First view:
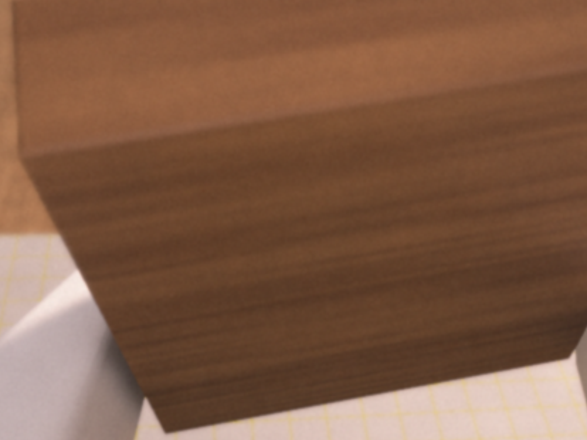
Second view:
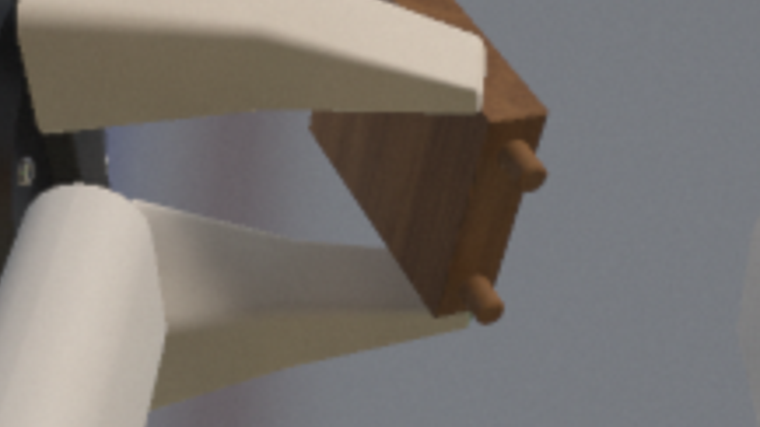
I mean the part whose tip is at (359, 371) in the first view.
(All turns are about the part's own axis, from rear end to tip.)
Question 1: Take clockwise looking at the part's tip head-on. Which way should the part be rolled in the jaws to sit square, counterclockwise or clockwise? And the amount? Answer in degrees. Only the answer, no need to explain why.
Counterclockwise, 11.3°

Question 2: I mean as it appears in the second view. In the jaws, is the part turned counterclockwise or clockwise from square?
Clockwise

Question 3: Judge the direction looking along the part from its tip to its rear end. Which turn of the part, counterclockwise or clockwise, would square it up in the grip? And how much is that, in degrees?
Counterclockwise, 11.3°

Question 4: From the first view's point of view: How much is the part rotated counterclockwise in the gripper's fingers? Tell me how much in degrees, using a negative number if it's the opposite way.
11.3
